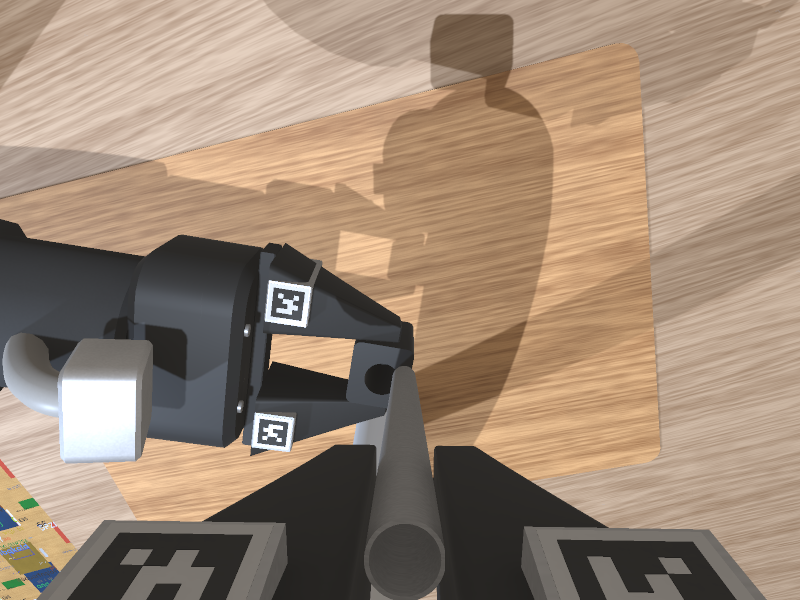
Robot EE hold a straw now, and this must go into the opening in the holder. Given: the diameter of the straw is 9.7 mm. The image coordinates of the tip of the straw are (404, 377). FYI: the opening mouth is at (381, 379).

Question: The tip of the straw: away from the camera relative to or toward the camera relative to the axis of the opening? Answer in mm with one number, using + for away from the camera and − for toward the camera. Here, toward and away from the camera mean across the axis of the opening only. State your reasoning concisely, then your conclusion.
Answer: Tip at (404, 377), opening at (381, 379)
Gap along the axis ≈ 2.5 mm
Pushed straight in, it lands at (404, 374)
Its miss has a component of 6.0 px toward the camera
Scale that way ≈ 2.13 px/mm
Offset = 6.0 / 2.13 = 2.8 mm
Answer: -2.8

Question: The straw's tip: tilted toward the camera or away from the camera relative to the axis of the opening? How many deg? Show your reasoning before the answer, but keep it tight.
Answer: If it were straight, the straw would be seen about 27° from end-on
It's seen about 7° from end-on
Its tail end leans 27 - 7 = 20° toward the camera, so its tip points away from the camera
Answer: Away, 20 degrees

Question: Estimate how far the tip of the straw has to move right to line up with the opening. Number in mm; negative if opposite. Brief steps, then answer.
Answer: Tip at (404, 377), opening at (381, 379)
Gap along the axis ≈ 2.5 mm
Pushed straight in, it lands at (404, 374)
Its miss has a component of 22.1 px right
Scale that way ≈ 2.36 px/mm
Offset = 22.1 / 2.36 = 9.4 mm
Answer: -9.4
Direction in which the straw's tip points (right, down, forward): [0.01, 0.01, 1.00]
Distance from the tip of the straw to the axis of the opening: 9.8 mm
